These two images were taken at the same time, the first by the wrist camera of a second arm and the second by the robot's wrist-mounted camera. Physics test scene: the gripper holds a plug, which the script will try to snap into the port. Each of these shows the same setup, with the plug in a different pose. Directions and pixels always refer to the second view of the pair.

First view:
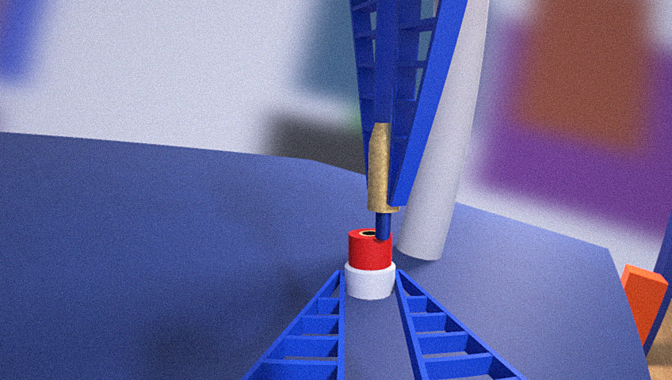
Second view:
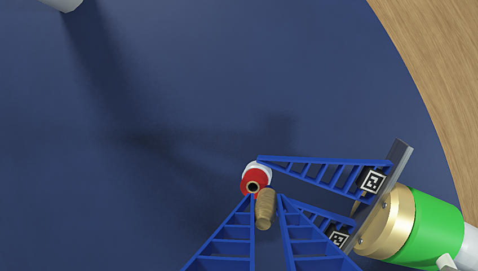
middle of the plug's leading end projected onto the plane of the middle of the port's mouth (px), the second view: [268, 188]
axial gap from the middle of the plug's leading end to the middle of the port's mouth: 0.2 mm

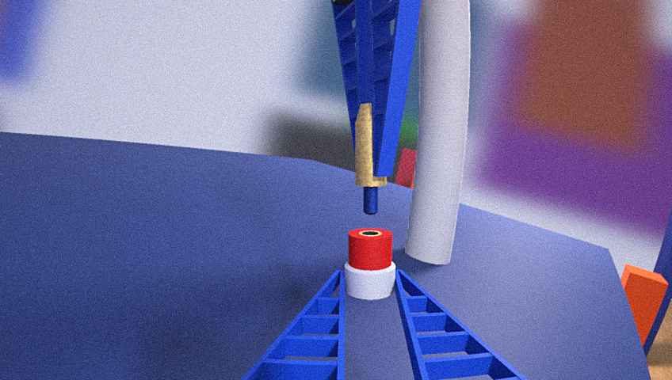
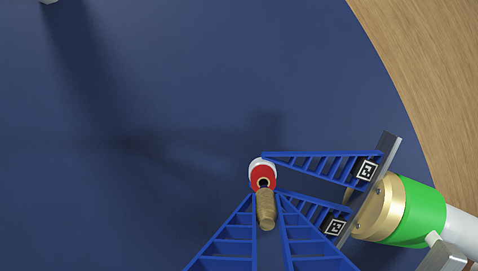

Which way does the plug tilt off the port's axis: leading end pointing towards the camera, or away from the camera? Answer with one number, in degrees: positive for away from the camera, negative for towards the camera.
0
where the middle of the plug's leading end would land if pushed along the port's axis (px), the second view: [263, 183]
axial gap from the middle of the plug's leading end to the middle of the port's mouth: 7.6 mm
